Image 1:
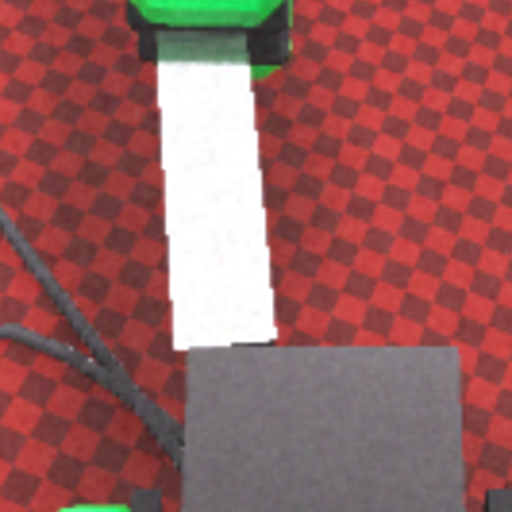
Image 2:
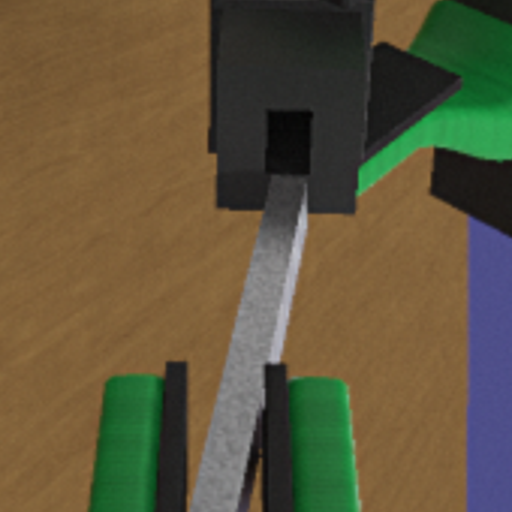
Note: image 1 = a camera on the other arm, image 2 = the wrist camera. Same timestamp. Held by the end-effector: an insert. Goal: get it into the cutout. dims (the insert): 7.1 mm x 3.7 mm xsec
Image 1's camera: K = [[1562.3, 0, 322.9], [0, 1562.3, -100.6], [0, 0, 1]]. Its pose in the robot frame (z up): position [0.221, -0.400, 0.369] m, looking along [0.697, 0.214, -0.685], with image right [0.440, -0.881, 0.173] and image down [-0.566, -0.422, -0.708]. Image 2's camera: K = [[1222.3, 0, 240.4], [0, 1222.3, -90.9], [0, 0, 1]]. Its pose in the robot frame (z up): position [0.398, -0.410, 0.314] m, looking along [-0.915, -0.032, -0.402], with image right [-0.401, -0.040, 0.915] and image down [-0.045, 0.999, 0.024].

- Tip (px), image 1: [226, 352]
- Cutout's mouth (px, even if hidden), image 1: [323, 365]
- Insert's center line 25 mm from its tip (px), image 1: [202, 50]
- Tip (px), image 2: [289, 201]
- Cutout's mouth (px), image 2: [288, 142]
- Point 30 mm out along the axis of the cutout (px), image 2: [286, 370]
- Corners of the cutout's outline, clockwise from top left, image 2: [266, 109], [312, 110], [309, 174], [264, 173]
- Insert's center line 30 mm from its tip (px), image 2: [231, 459]
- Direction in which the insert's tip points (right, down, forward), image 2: [0.20, -0.53, 0.82]
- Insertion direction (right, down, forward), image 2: [0.04, -0.44, 0.90]
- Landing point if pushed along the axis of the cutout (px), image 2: [289, 196]
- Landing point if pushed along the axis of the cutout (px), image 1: [226, 364]

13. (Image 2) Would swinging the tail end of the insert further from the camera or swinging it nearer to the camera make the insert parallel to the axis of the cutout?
Nearer

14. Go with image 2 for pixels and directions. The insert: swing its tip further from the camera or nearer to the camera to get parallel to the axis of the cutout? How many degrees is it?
Further, 6 degrees

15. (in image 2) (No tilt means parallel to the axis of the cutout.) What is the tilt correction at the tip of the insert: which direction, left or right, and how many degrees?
Left, 9°

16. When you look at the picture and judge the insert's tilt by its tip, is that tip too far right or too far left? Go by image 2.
The tip is too far right.

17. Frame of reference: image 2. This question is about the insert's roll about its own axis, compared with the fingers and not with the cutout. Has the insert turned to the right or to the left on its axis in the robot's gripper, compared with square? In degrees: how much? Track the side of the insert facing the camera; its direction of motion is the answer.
Left, 2 degrees

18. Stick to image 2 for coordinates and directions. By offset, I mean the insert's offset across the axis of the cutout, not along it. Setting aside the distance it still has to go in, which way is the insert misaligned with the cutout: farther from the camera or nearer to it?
Farther
